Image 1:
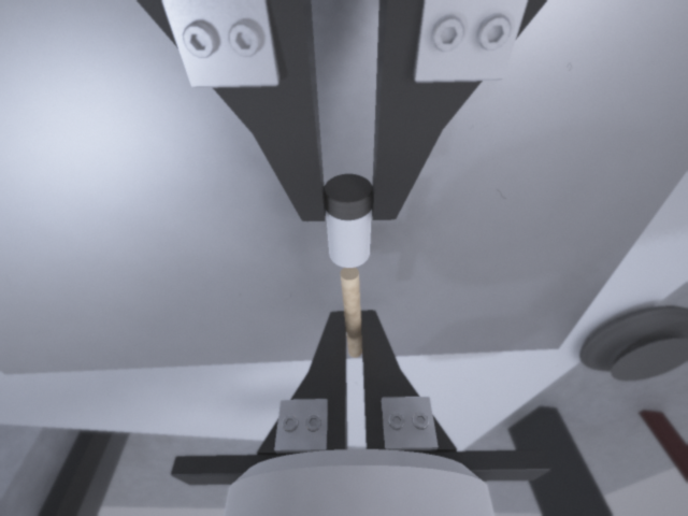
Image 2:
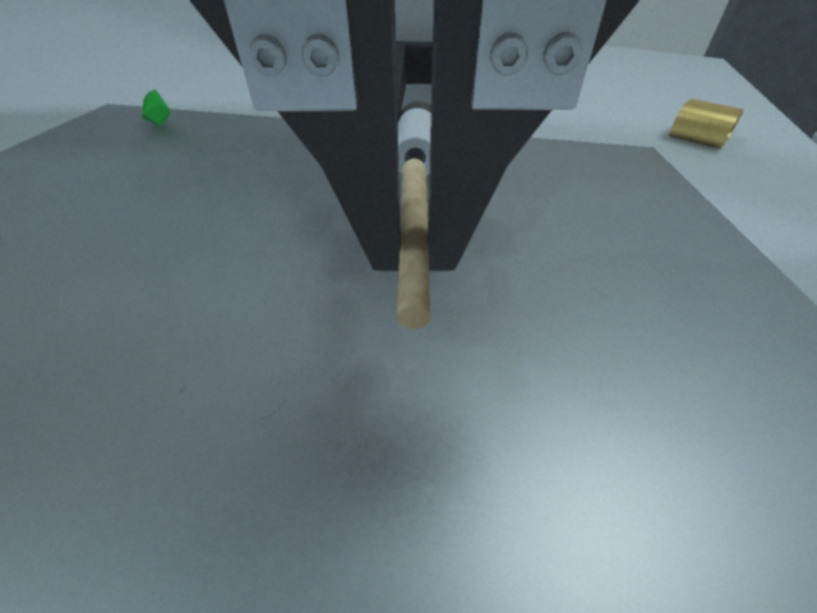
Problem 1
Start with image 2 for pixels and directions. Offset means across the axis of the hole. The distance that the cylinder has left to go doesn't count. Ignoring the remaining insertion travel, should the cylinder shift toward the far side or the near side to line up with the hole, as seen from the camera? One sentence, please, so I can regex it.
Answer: It should shift toward the far side.

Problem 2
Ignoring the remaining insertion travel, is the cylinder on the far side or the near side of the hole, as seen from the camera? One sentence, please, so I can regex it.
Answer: It is on the near side.

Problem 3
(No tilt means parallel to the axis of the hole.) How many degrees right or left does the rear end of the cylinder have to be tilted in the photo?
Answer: 2.0° left.

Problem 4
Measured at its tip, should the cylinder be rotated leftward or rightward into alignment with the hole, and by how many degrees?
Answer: Rightward, 2.0°

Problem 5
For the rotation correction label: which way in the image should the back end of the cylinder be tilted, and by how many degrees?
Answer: Left, 2.0°
